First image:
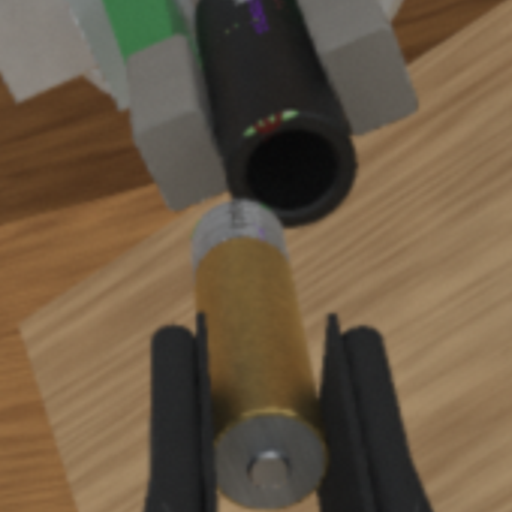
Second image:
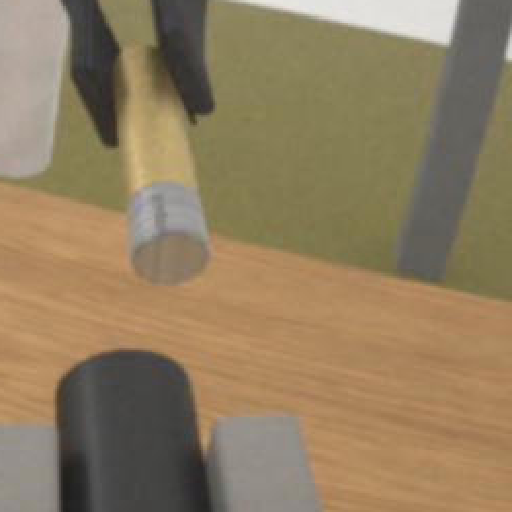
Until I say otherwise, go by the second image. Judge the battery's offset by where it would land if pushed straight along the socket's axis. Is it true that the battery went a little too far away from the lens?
No
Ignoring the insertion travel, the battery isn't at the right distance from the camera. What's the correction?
Move it farther from the camera.
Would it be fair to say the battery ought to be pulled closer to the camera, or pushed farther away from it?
pushed
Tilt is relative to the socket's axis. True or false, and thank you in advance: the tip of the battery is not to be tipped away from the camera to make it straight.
True
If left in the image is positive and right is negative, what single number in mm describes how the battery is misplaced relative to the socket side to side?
-8 mm
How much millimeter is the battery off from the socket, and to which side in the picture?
8 mm to the right
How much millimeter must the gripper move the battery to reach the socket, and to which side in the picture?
8 mm to the left
